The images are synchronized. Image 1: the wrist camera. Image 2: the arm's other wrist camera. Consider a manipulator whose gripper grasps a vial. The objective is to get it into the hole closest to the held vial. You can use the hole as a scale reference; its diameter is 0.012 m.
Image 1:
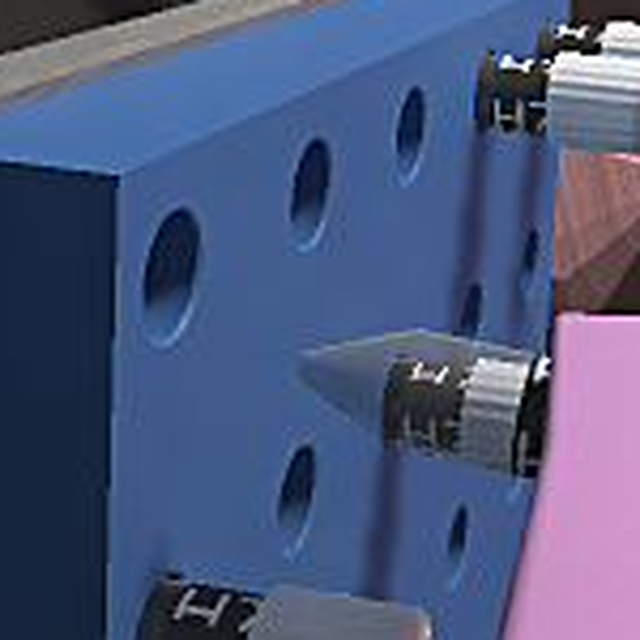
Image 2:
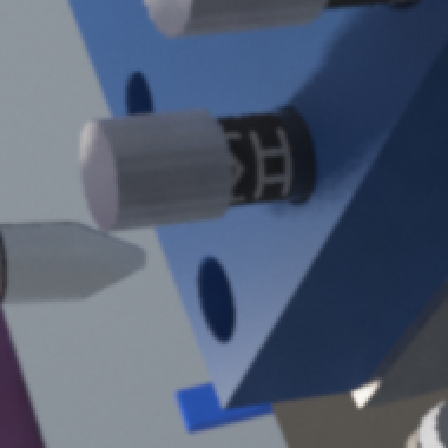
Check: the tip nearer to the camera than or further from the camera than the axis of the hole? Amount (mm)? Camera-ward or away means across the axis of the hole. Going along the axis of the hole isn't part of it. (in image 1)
Further, 6.0 mm

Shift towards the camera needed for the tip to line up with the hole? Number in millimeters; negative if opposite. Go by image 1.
6.0

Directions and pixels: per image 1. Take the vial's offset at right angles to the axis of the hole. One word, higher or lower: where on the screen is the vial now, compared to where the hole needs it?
lower

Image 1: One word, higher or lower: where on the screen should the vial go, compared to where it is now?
higher

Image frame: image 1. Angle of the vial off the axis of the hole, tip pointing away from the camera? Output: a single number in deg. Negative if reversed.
-4

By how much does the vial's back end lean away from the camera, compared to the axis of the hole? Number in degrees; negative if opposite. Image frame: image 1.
4

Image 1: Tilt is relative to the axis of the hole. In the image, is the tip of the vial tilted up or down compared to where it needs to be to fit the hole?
up

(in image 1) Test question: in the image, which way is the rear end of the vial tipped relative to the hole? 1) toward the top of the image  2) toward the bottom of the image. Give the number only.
2
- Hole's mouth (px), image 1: (173, 276)
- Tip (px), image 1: (303, 366)
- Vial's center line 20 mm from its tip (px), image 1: (510, 410)
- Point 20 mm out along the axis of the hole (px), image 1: (379, 305)
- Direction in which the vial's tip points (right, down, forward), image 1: [-0.97, -0.18, 0.18]
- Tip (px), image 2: (142, 257)
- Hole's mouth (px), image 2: (215, 298)
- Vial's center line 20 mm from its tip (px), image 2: (6, 263)
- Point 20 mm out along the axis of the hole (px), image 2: (83, 315)
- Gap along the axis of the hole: 11.7 mm
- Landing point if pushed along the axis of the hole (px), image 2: (221, 248)
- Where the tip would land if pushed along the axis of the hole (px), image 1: (186, 348)

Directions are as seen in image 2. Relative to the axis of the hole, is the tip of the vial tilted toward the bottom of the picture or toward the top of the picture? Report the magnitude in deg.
Down, 4°

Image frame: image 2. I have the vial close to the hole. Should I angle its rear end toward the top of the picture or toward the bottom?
Bottom

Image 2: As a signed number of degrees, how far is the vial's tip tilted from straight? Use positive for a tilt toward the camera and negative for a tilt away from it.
-3°

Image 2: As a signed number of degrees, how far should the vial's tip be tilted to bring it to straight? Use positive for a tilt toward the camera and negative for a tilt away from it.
+3°
